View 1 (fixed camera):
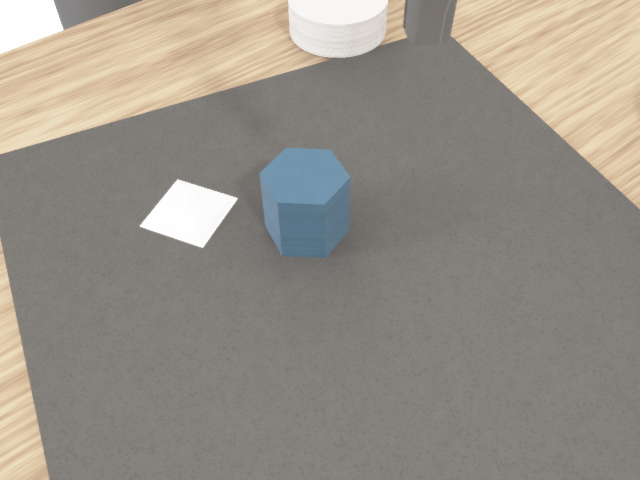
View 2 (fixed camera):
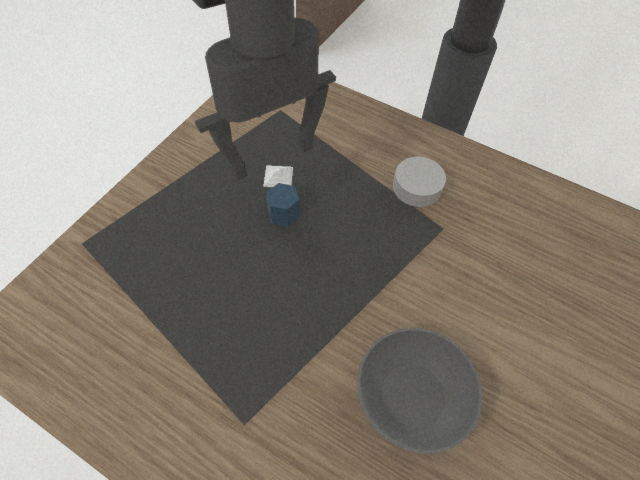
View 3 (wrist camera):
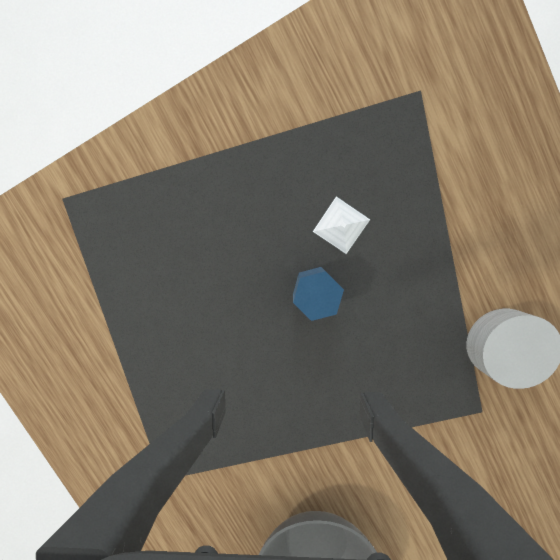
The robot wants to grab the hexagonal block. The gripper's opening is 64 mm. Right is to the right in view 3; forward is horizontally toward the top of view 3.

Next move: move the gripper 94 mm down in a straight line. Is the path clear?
Yes
